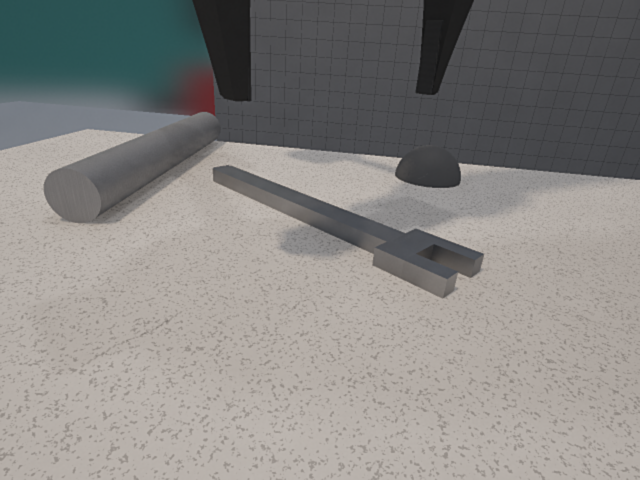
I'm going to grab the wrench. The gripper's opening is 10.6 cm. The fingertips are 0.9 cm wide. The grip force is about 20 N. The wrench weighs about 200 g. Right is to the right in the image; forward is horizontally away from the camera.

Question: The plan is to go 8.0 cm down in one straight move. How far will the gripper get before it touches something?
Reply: About 6.6 cm
